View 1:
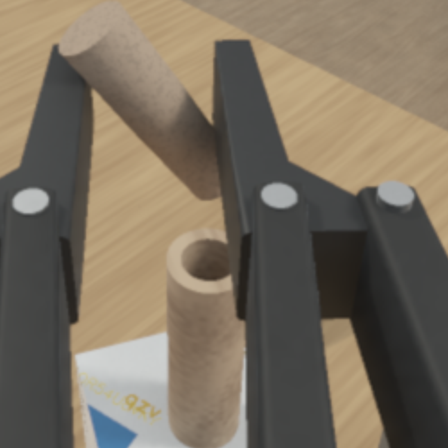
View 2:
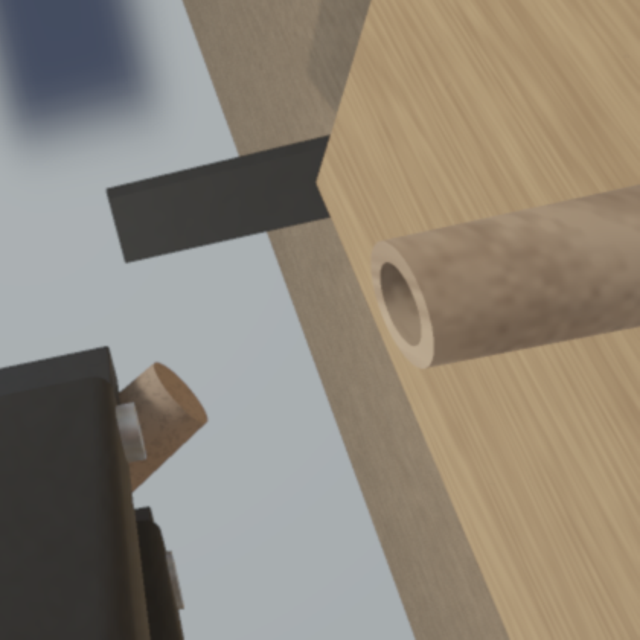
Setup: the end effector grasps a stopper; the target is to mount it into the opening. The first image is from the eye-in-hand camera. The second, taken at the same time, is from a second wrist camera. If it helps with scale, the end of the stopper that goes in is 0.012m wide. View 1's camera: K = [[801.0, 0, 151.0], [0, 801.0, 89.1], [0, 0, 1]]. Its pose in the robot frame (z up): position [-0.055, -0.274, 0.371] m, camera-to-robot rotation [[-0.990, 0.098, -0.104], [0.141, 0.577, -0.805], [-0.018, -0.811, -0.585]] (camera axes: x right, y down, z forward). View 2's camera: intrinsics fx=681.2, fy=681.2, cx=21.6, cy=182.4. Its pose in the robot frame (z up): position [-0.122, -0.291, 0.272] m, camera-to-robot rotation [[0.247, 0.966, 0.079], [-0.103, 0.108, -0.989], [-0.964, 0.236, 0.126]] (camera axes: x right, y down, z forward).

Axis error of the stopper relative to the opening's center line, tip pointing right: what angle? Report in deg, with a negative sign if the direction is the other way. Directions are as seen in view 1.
33

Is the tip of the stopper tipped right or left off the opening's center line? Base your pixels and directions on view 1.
Right

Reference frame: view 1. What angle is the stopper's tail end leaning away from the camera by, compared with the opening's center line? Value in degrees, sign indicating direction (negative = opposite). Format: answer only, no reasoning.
-4

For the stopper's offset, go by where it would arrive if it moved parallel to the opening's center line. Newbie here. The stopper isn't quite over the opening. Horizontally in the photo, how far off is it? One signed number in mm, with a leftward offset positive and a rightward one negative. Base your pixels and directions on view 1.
-1.0 mm

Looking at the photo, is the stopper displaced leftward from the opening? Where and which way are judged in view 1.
No

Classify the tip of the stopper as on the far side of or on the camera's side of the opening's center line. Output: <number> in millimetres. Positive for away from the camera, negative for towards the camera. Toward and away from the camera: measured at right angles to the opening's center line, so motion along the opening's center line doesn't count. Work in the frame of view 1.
-11.6
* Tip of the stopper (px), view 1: (216, 178)
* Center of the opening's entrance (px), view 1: (208, 259)
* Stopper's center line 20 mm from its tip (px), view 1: (157, 108)
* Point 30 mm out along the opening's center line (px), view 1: (212, 157)
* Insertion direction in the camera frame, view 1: [0.02, 0.81, 0.58]
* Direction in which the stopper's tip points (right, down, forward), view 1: [0.56, 0.67, 0.49]
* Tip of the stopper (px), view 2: (180, 391)
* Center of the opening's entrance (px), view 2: (399, 303)
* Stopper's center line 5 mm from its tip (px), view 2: (155, 414)
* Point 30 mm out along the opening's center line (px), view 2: (200, 344)
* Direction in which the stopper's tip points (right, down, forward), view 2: [0.67, -0.71, -0.22]
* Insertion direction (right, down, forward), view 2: [0.96, -0.24, -0.13]
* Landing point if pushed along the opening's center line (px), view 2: (440, 340)
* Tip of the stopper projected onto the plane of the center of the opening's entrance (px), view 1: (211, 300)

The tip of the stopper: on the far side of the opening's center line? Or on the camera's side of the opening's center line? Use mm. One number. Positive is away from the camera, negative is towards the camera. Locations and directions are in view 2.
-10.0

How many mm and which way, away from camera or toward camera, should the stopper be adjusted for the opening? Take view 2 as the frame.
10.0 mm away from the camera.
